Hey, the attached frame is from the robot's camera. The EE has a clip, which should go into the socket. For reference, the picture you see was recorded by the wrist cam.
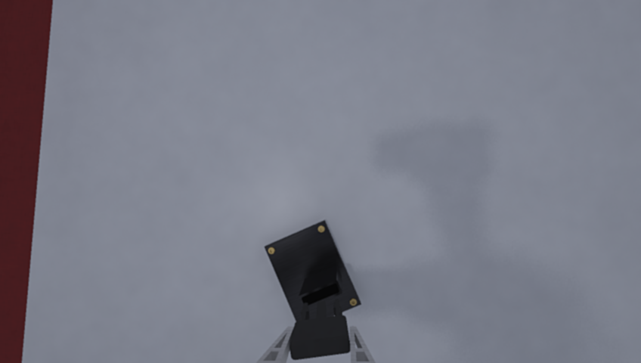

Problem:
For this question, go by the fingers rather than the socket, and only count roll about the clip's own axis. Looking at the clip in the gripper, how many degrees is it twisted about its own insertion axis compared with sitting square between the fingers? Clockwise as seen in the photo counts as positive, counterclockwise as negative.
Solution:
-5.0°
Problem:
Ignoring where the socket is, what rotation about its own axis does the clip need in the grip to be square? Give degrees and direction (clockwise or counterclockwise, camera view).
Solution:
5.0° clockwise
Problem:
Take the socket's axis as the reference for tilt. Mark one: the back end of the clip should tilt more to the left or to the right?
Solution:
left
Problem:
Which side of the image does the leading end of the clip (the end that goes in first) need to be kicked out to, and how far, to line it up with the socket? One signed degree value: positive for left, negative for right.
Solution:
-2.2°
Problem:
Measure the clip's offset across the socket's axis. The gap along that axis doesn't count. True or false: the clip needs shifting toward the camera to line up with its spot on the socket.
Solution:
True
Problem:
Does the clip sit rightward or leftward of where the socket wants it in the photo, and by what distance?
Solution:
Rightward, 2.0 mm
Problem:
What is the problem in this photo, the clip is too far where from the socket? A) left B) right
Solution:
B
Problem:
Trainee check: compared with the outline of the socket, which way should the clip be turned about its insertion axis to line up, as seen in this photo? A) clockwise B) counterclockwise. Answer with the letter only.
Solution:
B
